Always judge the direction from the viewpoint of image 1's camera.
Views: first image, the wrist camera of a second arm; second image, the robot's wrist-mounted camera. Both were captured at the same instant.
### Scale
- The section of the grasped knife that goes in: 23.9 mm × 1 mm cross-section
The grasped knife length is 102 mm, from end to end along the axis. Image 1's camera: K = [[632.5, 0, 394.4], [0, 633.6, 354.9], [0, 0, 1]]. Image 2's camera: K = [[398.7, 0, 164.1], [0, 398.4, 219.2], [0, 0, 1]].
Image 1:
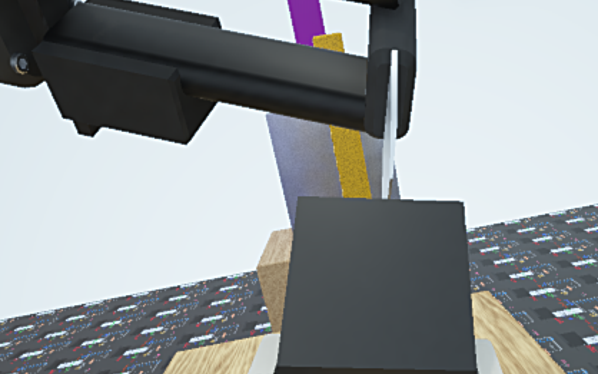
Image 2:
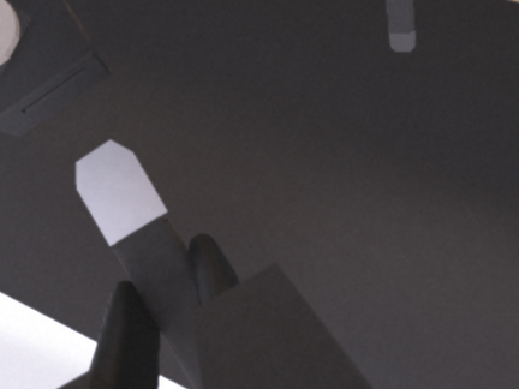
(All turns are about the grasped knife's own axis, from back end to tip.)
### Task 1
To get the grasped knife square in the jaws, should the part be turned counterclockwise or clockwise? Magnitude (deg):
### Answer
3.0° counterclockwise
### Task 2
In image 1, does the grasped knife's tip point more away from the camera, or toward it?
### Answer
toward
